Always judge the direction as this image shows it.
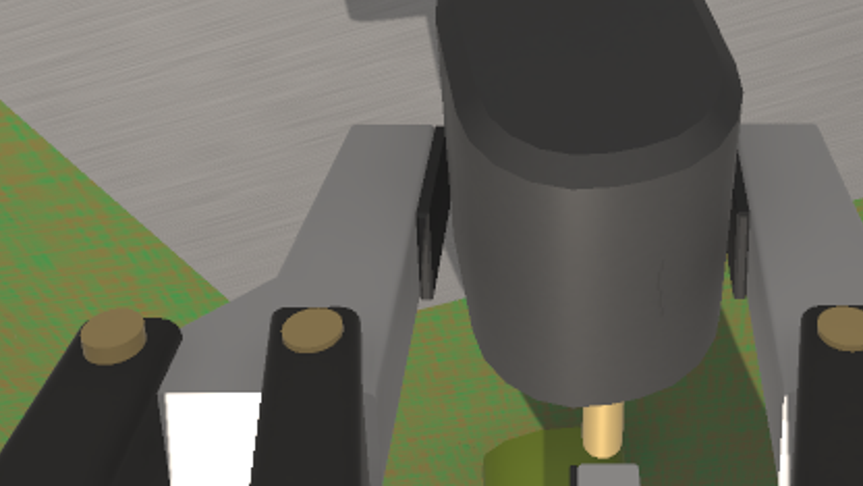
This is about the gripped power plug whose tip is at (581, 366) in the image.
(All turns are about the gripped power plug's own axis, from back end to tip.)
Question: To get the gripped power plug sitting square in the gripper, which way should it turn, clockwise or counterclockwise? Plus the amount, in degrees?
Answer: 14.0 degrees clockwise
